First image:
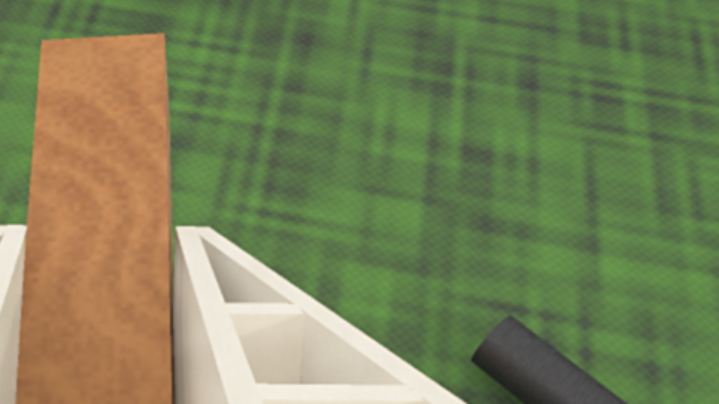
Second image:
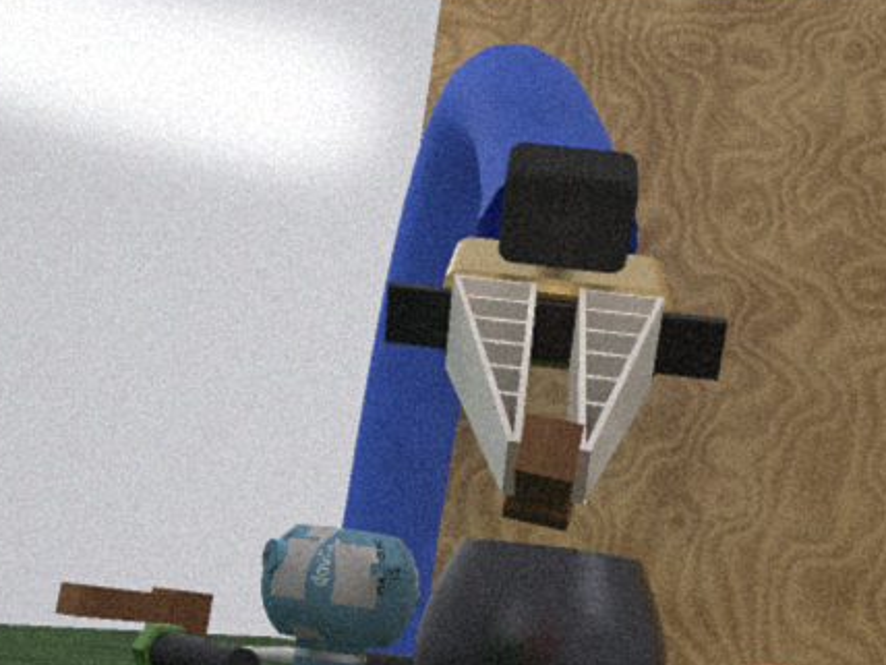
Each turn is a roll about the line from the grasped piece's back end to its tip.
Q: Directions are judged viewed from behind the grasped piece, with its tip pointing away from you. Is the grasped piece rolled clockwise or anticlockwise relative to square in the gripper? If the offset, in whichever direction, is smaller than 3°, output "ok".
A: Anticlockwise
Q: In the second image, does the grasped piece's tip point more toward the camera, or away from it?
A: Toward
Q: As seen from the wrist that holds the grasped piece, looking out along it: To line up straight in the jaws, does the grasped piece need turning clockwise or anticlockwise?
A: Clockwise
